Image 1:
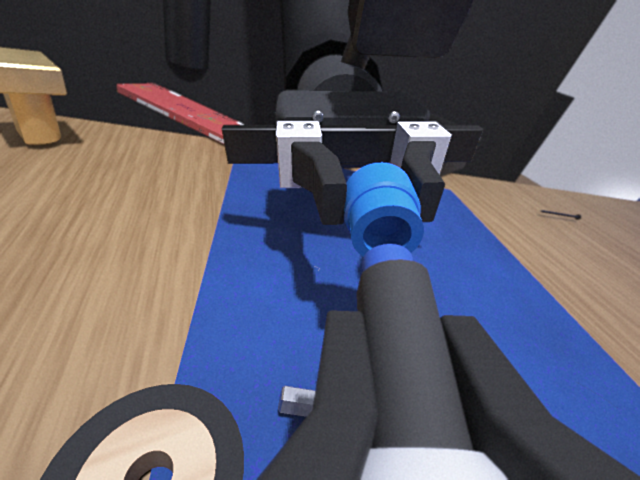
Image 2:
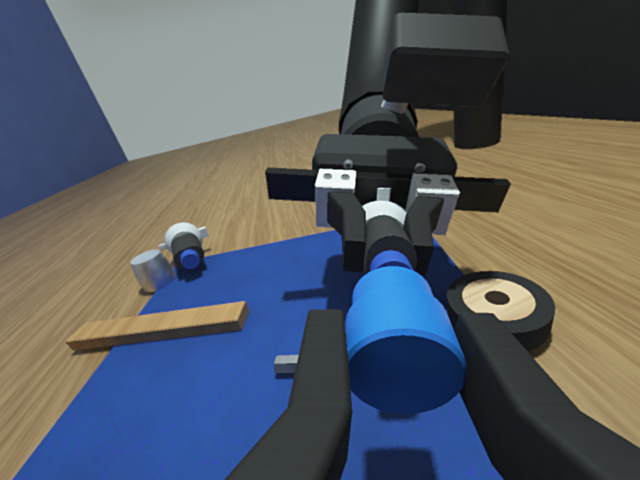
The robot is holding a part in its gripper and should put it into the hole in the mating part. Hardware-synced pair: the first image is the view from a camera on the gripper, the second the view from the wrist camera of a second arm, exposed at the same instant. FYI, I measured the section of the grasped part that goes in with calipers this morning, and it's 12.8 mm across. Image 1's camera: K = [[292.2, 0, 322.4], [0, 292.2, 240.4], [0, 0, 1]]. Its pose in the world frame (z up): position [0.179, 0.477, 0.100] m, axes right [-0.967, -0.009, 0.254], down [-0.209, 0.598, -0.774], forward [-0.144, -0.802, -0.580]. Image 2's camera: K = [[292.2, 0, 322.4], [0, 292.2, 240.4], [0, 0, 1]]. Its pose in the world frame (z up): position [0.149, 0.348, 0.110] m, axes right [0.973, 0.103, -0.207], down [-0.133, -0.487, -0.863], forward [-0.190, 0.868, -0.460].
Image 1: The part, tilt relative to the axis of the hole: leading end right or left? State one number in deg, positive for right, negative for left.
4
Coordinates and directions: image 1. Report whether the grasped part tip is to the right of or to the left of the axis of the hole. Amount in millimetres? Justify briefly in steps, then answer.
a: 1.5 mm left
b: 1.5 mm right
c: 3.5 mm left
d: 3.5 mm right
Leading end at (386, 259), hole at (387, 235)
Gap along the axis ≈ 9.5 mm
Pushed straight in, it lands at (381, 236)
Its miss has a component of 5.4 px left
Scale that way ≈ 3.57 px/mm
Offset = 5.4 / 3.57 = 1.5 mm
Final answer: a
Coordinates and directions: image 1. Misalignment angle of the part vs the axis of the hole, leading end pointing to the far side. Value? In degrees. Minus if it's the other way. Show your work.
Leading end at (386, 259)
30 mm back along its center line: (404, 382)
If it were straight, that would be at (411, 371)
The difference has a component of 13.0 px to the far side
At about 2.58 px/mm, that's 13.0 / 2.58 = 5.0 mm
Its rear end leans asin(5.0 / 30) = 10° that way, so its leading end points to the near side
Final answer: -10
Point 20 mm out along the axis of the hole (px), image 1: (400, 288)
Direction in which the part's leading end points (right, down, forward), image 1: [0.03, -0.76, 0.65]
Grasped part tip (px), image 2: (393, 280)
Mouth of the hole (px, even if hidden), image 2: (391, 299)
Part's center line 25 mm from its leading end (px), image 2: (385, 252)
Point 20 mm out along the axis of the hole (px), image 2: (385, 260)
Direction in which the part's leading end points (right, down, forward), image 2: [-0.11, 0.28, -0.95]
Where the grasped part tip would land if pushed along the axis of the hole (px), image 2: (397, 300)
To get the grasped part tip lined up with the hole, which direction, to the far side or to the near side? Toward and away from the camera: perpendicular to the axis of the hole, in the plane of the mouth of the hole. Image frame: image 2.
Near side
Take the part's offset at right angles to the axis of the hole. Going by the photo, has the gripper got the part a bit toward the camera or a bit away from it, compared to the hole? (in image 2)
A bit away from the camera, 0.7 mm.
